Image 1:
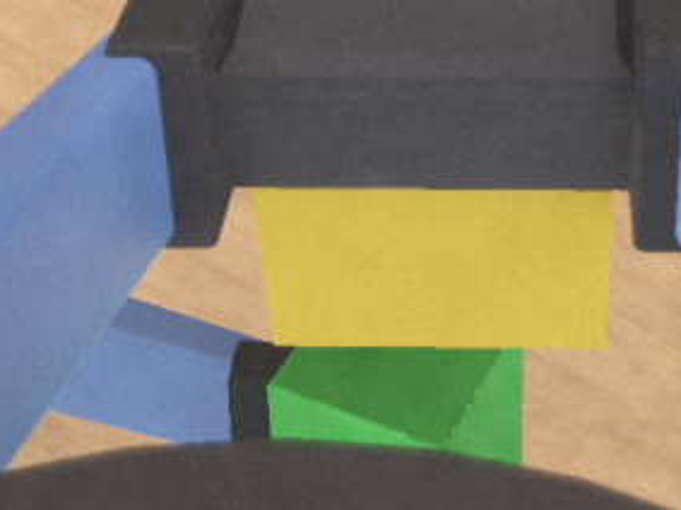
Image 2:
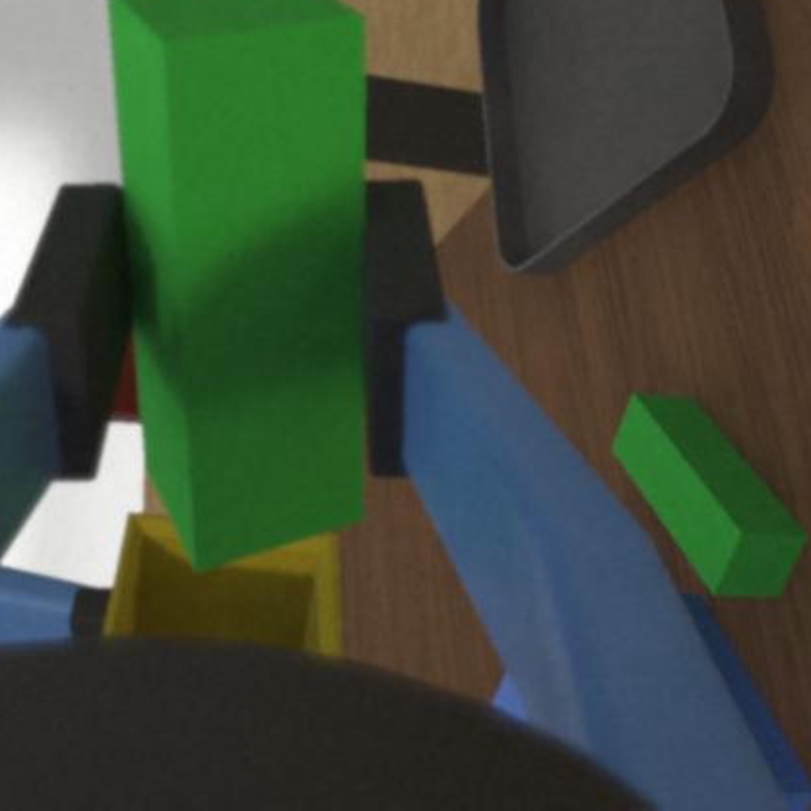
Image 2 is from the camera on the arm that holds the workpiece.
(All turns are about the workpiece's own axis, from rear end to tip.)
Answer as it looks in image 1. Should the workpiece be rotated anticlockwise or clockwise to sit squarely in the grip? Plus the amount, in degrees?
Anticlockwise, 23 degrees
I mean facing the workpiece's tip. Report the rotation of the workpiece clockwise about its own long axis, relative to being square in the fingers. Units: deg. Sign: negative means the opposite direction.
23
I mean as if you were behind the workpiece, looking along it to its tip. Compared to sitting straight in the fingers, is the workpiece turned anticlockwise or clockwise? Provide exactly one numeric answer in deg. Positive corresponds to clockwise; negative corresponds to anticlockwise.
-23
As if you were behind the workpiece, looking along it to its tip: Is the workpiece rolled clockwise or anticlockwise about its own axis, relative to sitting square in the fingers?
Anticlockwise
